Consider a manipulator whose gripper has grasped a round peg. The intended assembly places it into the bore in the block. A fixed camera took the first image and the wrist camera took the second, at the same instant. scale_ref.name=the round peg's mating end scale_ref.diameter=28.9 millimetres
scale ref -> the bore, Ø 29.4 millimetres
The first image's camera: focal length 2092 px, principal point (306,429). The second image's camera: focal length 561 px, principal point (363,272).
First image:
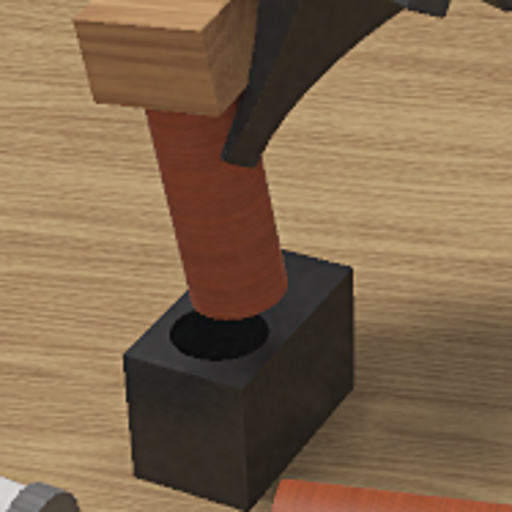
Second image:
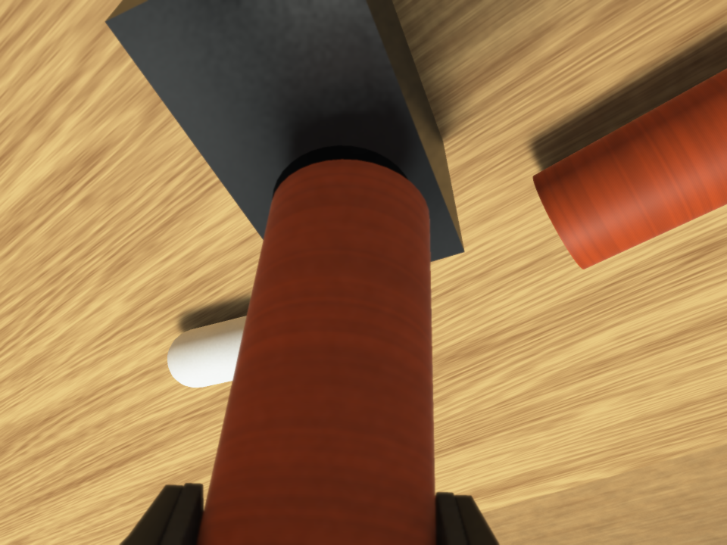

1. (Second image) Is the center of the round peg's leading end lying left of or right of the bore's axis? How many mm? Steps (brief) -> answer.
Tip at (350,220), bore at (343,206)
Gap along the axis ≈ 12.6 mm
Pushed straight in, it lands at (350,179)
Its miss has a component of 6.5 px right
Scale that way ≈ 4.94 px/mm
Offset = 6.5 / 4.94 = 1.3 mm
Answer: Right, 1.3 mm

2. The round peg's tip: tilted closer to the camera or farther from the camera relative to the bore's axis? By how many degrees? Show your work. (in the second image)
If it were straight, the round peg would be seen about 40° from end-on
It's seen about 47° from end-on
Its rear end leans 47 - 40 = 7° farther from the camera, so its tip points closer to the camera
Answer: Closer, 7°

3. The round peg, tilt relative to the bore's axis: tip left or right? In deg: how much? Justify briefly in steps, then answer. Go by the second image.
Tip at (350,220)
50 mm back along its center line: (322,506)
If it were straight, that would be at (344,488)
The difference has a component of 22.7 px left
At about 8.09 px/mm, that's 22.7 / 8.09 = 2.8 mm
Its rear end leans asin(2.8 / 50) = 3° that way, so its tip points right
Answer: Right, 3°

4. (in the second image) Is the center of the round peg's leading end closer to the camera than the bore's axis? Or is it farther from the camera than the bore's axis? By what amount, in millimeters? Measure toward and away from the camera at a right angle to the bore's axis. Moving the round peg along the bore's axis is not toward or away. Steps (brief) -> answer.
The second image: tip at (350,220), bore at (343,206)
The first image: tip at (239,289), bore at (219,332)
Let g be the gap along the axis, d the offset away from the second image's camera, and s the offset to the right in the second image
s ≈ 1.3 mm
In the second image it looks 2.4 mm out along the axis: 0.62 g + 0.78 d - 0.01 s = 2.4
In the first image it looks 12.0 mm out along the axis: 0.83 g - 0.31 d - 0.46 s = 12.0
Solving: g = 12.6 mm, d = -6.9 mm
Answer: Closer, 6.9 mm

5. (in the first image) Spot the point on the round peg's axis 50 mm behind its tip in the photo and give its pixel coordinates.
(206,143)

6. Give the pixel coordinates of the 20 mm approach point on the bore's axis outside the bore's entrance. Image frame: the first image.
(216,274)

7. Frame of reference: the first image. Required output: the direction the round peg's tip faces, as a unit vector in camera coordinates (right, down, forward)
[0.16, 0.77, 0.62]

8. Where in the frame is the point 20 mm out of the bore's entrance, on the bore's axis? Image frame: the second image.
(341,275)

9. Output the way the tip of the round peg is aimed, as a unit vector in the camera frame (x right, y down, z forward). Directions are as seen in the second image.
[0.06, -0.79, 0.61]

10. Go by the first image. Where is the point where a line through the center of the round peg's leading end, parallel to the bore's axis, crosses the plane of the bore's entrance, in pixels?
(241,325)

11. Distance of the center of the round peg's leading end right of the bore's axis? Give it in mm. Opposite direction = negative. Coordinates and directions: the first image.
6.4

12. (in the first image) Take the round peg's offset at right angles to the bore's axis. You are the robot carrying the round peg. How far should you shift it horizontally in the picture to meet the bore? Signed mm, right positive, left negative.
-6.4 mm
